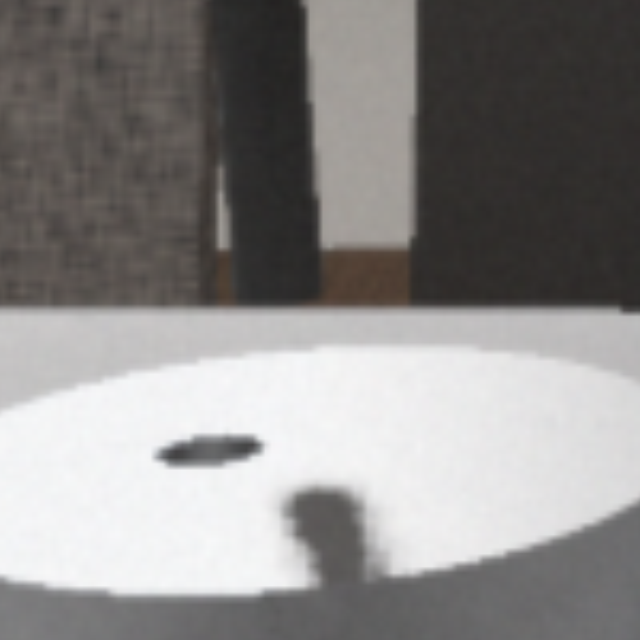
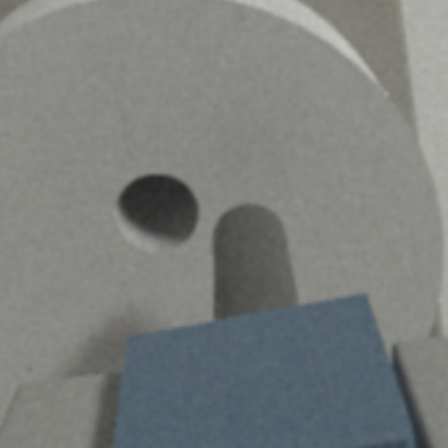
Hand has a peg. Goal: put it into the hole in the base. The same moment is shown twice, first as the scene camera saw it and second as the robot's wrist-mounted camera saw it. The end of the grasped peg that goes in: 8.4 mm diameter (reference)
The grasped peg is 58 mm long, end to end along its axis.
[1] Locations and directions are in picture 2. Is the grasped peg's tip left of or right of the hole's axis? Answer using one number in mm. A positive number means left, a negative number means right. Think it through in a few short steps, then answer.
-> Tip at x=249, y=238, hole at x=157, y=213
Gap along the axis ≈ 11.7 mm
Pushed straight in, it lands at x=243, y=202
Its miss has a component of 86.6 px right
Scale that way ≈ 8.1 px/mm
Offset = 86.6 / 8.1 = 10.7 mm
=> -10.7
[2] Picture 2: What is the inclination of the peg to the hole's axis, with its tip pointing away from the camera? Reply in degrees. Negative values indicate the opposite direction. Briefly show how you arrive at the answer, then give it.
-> Tip at x=249, y=238
30 mm back along its center line: x=262, y=366
If it were straight, that would be at x=270, y=364
The difference has a component of 0.8 px farther from the camera
At about 10.07 px/mm, that's 0.8 / 10.07 = 0.1 mm
Its tail end leans asin(0.1 / 30) = 0° that way
=> 0
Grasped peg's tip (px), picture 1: x=278, y=295
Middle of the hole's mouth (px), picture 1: x=210, y=450
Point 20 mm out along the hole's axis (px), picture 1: x=196, y=237
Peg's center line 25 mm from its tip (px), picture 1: x=259, y=25
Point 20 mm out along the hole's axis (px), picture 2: x=153, y=278
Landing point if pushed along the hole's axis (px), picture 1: x=285, y=418
